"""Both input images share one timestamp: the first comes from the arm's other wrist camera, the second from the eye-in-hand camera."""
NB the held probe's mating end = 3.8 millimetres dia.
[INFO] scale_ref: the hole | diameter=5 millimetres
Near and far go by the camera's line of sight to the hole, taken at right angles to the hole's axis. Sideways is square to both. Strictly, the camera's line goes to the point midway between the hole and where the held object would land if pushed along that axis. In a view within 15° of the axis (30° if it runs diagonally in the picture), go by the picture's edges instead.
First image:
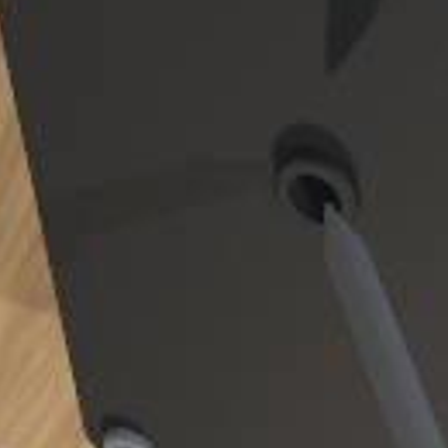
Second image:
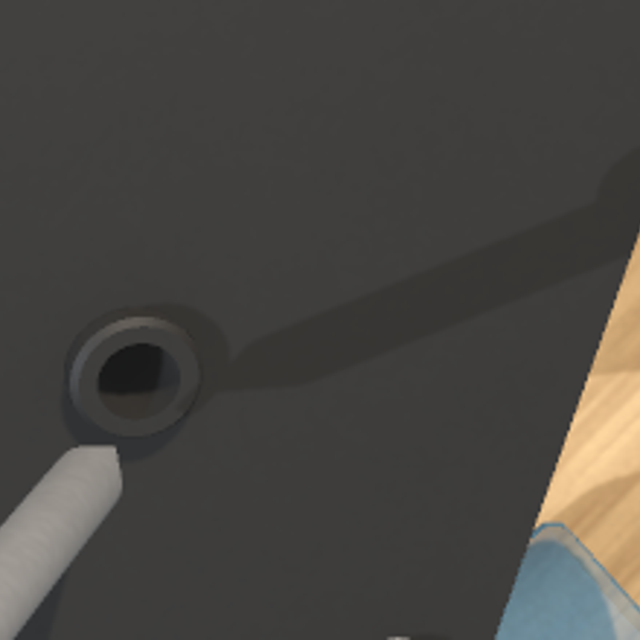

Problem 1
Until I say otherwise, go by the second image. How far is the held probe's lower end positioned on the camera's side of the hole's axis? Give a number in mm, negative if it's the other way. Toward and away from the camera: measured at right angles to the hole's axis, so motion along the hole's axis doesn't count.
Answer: -0.8
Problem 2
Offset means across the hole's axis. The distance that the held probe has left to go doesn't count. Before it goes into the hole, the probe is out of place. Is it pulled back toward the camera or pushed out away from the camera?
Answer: Pushed out
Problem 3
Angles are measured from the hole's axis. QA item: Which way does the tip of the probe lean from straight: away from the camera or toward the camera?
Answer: The tip leans 24.3° away from the camera.
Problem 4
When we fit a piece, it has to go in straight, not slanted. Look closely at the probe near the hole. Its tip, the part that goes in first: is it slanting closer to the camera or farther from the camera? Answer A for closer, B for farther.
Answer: B
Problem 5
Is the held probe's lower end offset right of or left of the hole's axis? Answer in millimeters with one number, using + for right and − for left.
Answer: -3.4
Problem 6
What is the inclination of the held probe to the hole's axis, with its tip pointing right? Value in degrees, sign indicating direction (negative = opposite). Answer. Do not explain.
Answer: 19.5
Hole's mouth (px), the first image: (314, 199)
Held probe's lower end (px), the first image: (327, 205)
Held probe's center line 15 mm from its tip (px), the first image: (378, 337)
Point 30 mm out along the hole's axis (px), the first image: (227, 429)
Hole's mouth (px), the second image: (138, 381)
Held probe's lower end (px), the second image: (111, 450)
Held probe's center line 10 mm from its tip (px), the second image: (68, 504)
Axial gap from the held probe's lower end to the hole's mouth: 3.7 mm
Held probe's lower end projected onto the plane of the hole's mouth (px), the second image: (94, 419)
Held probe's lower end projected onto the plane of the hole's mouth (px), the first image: (336, 179)
